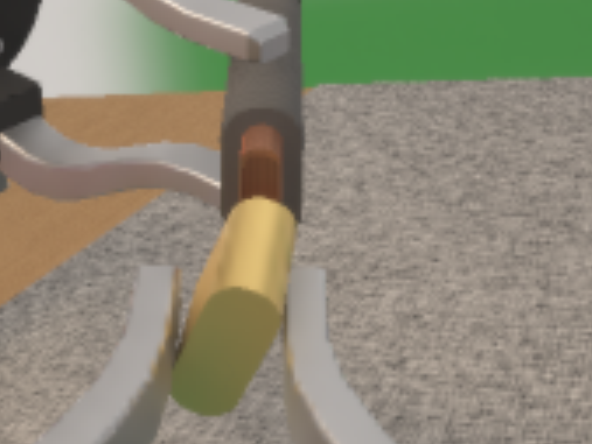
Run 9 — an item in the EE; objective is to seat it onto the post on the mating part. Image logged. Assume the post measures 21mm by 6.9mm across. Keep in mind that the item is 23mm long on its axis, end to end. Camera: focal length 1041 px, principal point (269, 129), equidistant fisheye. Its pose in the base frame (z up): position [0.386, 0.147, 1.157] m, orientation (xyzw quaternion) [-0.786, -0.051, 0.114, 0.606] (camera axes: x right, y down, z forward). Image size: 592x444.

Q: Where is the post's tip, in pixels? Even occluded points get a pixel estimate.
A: (260, 203)
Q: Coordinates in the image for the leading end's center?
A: (244, 261)
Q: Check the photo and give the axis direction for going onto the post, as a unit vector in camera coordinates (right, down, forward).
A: [0.02, -0.47, 0.88]
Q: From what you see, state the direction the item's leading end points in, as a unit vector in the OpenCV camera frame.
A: [0.12, -0.46, 0.88]
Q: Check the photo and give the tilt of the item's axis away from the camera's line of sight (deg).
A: 36.0°
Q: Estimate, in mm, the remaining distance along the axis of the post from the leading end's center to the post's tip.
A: 15.8 mm
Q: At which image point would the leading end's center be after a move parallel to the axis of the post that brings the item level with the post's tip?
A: (248, 207)
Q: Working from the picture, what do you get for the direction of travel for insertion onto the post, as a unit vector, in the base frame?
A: [-0.17, 0.96, 0.23]
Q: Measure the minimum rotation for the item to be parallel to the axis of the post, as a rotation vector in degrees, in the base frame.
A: [1, -1, 6]
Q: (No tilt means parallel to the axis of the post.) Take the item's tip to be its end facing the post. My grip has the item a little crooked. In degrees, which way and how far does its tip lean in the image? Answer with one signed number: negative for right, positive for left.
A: -5.7°
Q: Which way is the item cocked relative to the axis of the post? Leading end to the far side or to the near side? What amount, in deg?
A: near side, 0.4°
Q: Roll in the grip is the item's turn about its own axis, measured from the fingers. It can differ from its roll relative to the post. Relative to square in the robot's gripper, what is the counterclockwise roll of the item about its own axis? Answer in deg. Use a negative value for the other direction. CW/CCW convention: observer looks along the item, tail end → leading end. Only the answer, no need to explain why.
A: -21.6
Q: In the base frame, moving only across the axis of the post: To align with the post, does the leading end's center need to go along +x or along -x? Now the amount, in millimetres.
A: +x, 2.1 mm
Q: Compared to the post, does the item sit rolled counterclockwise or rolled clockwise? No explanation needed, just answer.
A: clockwise
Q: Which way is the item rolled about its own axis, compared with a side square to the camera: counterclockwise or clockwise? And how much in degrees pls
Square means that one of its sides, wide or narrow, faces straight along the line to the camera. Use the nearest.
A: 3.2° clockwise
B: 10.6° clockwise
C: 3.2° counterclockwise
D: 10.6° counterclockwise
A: B
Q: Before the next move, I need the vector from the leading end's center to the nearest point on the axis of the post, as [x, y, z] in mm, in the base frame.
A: [2.1, 0.3, 0.5]
